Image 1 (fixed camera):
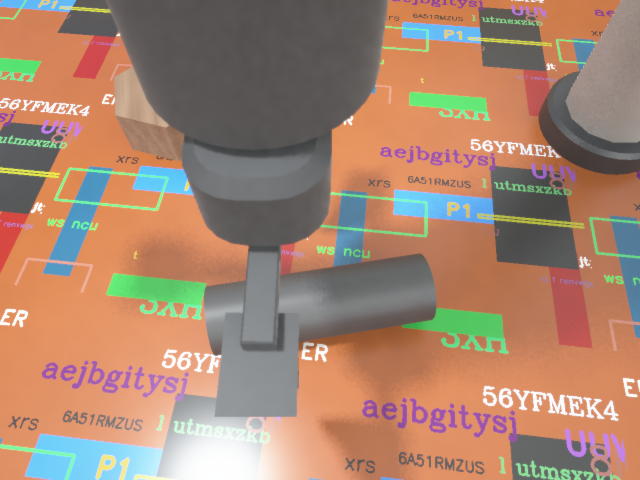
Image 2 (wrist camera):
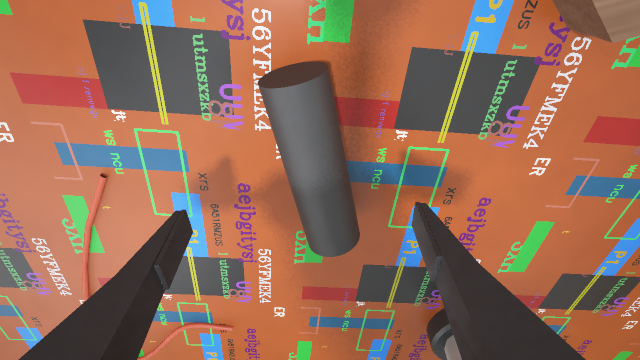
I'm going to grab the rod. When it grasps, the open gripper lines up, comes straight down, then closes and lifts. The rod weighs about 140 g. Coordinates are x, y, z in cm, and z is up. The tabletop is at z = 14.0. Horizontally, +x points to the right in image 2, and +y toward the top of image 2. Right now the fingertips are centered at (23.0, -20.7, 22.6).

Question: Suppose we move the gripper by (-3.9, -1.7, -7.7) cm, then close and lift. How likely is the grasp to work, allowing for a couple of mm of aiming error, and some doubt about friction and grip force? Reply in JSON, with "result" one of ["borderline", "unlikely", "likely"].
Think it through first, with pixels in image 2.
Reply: Open fingertips: (171, 164) and (324, 159)
Their height above the table: 0.9 cm
Way in: a finger hits the rod at (327, 193).
Answer: {"result": "unlikely"}
